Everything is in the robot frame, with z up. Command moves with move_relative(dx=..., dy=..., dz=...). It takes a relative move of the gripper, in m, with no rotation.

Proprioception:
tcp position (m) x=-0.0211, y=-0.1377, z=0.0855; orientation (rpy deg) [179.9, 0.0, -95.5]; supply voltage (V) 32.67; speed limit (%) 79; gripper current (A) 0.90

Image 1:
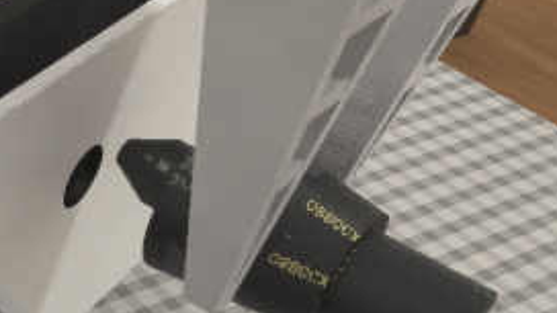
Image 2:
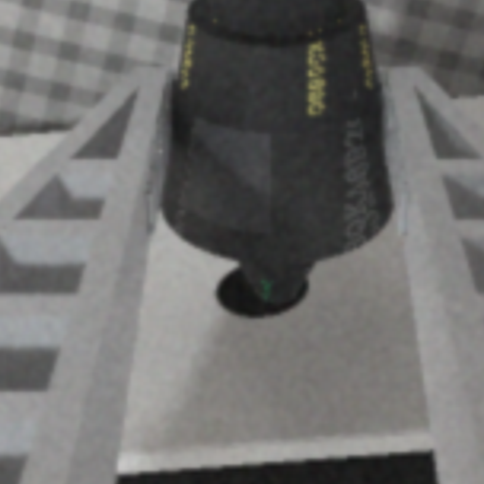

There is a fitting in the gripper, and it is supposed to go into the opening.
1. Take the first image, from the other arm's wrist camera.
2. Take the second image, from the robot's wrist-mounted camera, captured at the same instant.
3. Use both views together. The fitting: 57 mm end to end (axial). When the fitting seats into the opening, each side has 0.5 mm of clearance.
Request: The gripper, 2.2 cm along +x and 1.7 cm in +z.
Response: move_relative(dx=0.0220, dy=0.0000, dz=0.0170)
